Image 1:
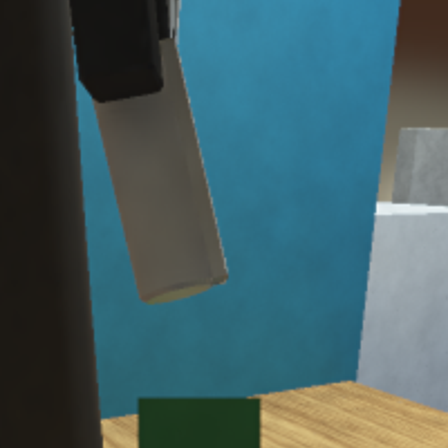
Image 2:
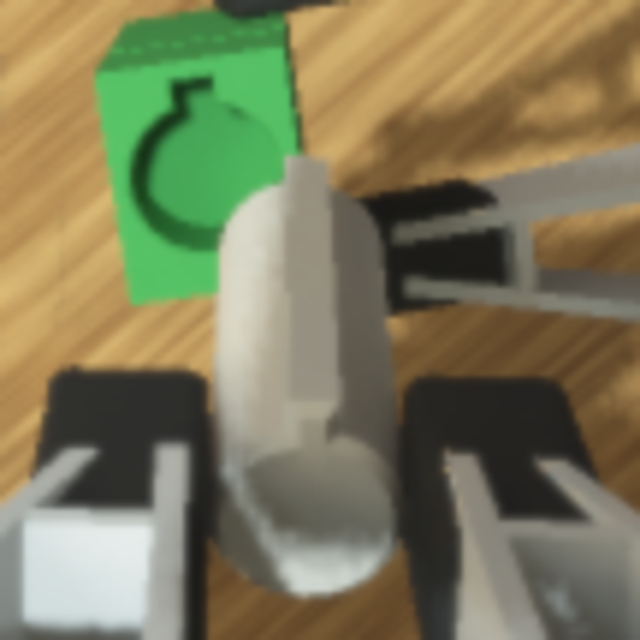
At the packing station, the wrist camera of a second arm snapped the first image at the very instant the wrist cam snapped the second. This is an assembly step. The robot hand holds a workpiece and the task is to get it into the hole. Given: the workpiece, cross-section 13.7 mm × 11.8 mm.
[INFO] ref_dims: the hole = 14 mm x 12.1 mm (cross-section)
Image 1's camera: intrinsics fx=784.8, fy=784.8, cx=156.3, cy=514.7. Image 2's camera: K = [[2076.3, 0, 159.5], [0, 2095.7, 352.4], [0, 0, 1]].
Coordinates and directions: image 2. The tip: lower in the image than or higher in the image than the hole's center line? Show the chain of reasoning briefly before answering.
Tip at [300, 250], hole at [205, 178]
Gap along the axis ≈ 15.4 mm
Pushed straight in, it lands at [299, 205]
Its miss has a component of 25.9 px down in the image
Scale that way ≈ 12.29 px/mm
Offset = 25.9 / 12.29 = 2.1 mm
=> Lower

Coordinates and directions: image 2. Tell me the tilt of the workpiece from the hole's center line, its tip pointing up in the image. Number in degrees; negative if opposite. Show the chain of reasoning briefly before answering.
Tip at [300, 250]
30 mm back along its center line: [305, 476]
If it were straight, that would be at [301, 368]
The difference has a component of 112.5 px down in the image
At about 15.91 px/mm, that's 112.5 / 15.91 = 7.1 mm
Its back end leans asin(7.1 / 30) = 14° that way, so its tip points up in the image
=> 14

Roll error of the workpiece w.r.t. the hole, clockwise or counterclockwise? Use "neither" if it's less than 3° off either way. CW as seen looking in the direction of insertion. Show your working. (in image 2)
Across its tip, its midline runs from [231, 247] to [369, 252]
Matched to the hole, that would run from [231, 259] to [369, 241]
So it's rolled about 10° clockwise
=> Clockwise
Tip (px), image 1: [178, 294]
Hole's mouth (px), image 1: [196, 397]
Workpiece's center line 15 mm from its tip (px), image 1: [155, 194]
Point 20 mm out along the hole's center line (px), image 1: [197, 270]
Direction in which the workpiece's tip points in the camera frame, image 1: [0.23, 0.96, 0.12]
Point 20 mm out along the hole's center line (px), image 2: [194, 234]
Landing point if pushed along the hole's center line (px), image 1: [178, 397]

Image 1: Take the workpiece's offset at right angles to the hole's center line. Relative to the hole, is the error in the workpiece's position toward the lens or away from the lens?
Toward the lens

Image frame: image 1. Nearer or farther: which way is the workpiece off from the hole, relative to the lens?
Nearer

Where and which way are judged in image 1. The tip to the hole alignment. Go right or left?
Right

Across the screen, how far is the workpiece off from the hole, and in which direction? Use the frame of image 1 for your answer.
3.0 mm to the left
